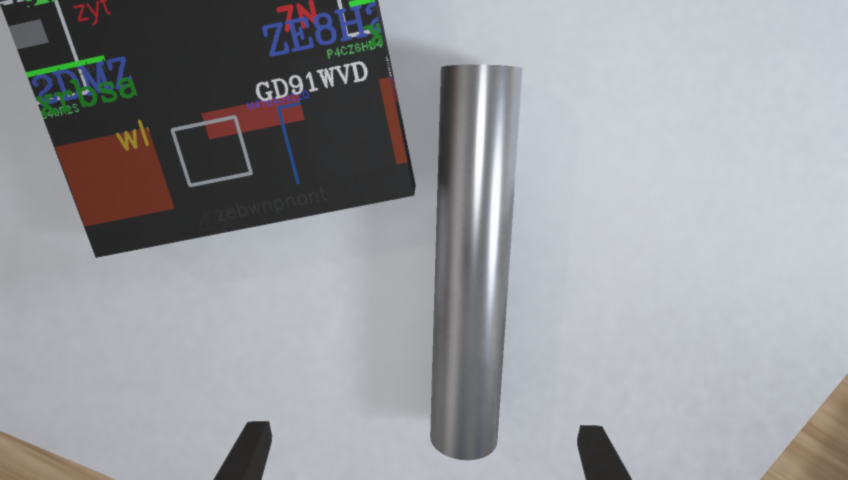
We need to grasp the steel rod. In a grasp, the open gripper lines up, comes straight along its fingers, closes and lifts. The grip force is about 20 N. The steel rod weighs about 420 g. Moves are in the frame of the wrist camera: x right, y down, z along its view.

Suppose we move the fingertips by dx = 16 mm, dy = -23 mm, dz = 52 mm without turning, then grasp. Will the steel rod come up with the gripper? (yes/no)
no
